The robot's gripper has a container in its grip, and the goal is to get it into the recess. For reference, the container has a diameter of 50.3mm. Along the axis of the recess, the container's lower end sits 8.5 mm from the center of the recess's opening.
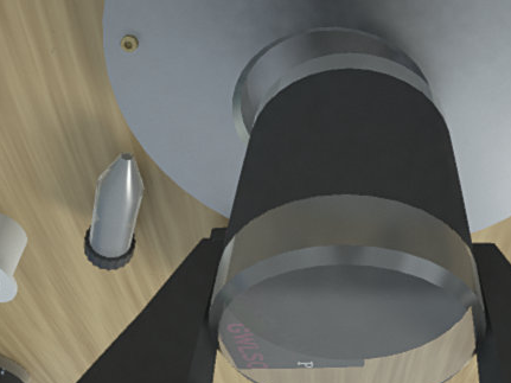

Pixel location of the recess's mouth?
(332, 116)
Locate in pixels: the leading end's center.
(350, 135)
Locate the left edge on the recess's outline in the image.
(239, 114)
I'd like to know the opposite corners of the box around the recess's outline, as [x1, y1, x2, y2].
[239, 34, 426, 183]
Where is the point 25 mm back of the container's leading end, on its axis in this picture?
(349, 198)
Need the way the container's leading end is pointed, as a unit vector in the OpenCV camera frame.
[0.00, -0.77, 0.64]
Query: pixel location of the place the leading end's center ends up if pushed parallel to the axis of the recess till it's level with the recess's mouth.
(351, 116)
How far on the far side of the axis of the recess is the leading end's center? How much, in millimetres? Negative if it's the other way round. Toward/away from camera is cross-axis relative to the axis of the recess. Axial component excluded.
0
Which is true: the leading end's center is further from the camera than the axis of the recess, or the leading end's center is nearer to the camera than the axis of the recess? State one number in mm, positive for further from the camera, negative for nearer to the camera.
0
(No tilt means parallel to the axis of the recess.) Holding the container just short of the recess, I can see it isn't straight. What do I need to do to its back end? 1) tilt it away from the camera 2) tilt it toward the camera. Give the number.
1
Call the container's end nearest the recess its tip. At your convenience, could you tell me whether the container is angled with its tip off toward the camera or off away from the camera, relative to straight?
Away
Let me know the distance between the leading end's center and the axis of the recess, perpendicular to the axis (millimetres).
5
